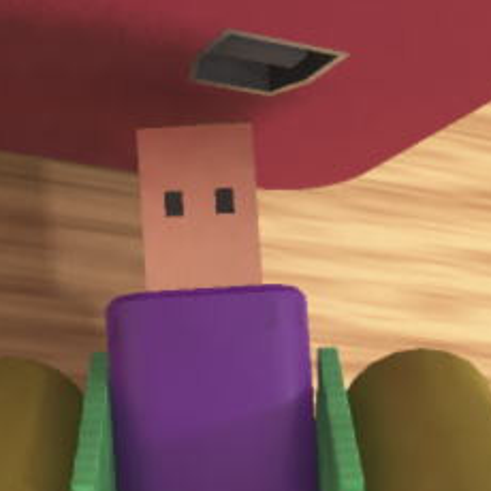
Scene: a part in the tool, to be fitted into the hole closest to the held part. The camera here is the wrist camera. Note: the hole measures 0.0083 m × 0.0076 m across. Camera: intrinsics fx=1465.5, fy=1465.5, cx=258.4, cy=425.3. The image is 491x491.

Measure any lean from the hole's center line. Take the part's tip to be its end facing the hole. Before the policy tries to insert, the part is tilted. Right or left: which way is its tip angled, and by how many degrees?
Left, 3 degrees

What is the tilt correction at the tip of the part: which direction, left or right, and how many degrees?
Right, 3°

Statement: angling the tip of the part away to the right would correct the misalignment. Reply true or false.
true

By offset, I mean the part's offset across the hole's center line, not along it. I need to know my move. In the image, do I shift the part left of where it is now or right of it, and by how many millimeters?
Right of it, 5 mm

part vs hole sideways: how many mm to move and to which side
5 mm, right

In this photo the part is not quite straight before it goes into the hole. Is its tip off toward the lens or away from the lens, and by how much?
Toward the lens, 4°

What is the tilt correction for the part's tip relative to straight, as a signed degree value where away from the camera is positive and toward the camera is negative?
+4°

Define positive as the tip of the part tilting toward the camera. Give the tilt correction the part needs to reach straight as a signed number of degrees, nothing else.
-4

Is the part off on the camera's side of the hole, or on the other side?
the other side

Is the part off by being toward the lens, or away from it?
Away from the lens, 5 mm.
